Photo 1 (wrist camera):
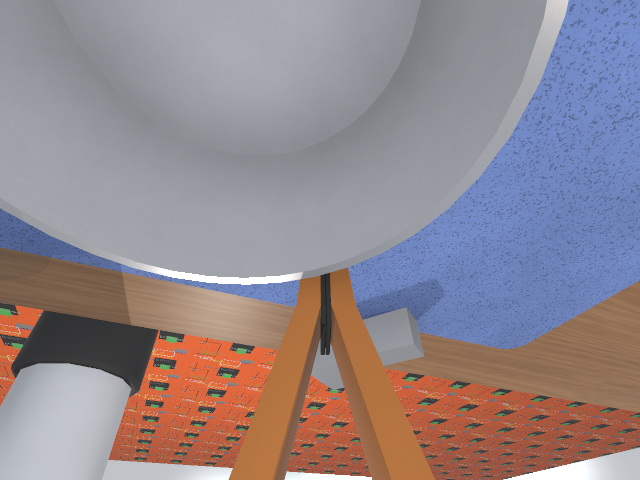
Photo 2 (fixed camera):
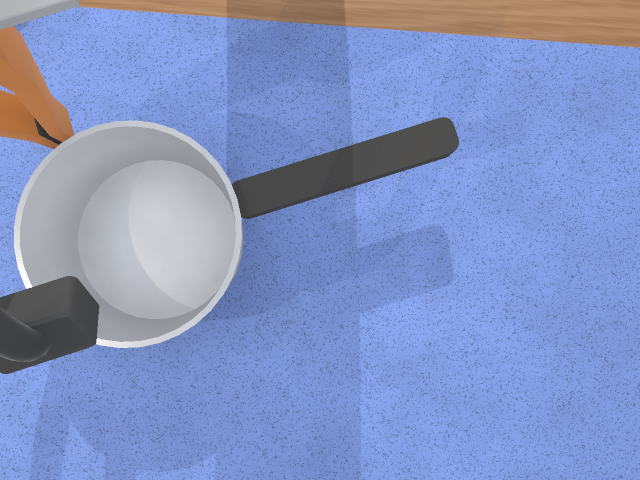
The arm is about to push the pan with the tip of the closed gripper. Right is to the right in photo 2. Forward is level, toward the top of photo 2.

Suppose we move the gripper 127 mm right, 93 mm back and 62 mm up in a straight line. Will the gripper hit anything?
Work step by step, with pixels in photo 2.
Path of the gripper's tip: (60, 128) to (255, 285)
Height above the table: 47 mm to 109 mm
After 3 mm, a finger hits the pan at (72, 138).
Answer: Yes.
